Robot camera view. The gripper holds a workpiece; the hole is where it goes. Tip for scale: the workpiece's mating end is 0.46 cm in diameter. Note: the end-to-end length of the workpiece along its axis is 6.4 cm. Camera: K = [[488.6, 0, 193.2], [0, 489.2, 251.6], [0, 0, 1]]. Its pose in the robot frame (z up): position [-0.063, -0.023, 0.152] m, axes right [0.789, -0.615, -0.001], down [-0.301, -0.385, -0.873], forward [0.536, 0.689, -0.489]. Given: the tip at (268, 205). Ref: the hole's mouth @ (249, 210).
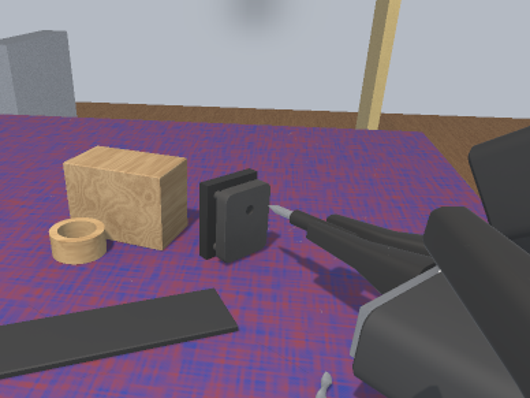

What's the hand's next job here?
Tilt the workpiece's tail end 6° to the far side, pivoting on its tip. Move the workpiece 7 mm toward the bottom of the picture and 4 mm to the near side. Then push it straight in.
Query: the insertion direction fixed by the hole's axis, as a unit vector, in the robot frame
[0.00, 1.00, 0.00]
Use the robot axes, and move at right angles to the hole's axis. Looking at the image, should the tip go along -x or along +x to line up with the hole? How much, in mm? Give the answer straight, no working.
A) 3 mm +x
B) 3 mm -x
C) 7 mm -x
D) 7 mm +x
C
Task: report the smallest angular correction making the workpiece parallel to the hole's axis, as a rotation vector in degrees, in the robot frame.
[3, 0, 5]
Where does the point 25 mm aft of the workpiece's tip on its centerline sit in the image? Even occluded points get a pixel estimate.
(299, 219)
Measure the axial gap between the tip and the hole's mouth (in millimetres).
8 mm
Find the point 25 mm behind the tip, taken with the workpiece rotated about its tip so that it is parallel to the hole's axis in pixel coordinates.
(301, 220)
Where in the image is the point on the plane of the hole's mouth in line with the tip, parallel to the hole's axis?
(259, 201)
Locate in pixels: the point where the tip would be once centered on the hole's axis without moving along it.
(259, 214)
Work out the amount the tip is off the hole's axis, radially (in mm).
8 mm
